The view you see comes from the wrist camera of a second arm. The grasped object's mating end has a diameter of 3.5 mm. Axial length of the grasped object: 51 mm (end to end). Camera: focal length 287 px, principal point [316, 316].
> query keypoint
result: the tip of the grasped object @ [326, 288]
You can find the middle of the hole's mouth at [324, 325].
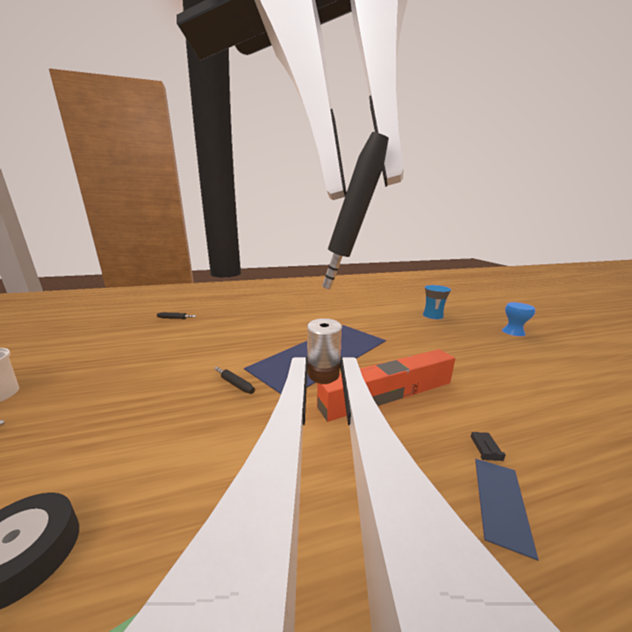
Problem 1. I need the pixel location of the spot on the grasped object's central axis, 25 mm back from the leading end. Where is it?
[349, 221]

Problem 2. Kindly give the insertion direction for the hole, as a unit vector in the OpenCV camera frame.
[0.00, 0.91, 0.41]

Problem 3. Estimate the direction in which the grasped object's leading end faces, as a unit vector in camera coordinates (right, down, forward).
[-0.30, 0.85, 0.43]

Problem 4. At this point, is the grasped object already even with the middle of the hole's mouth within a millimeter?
No

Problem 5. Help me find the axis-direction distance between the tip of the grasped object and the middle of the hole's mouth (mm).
14

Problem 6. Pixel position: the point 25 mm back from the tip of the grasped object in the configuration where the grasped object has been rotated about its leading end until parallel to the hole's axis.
[327, 217]

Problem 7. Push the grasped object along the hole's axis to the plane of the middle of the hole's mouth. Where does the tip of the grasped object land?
[325, 321]

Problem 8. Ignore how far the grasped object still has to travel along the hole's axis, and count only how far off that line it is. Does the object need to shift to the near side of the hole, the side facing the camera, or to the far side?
near

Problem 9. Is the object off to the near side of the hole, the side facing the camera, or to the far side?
far

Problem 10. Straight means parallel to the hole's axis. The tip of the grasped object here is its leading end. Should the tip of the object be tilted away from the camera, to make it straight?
No

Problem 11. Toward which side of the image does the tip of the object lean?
Left

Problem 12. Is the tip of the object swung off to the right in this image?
No.
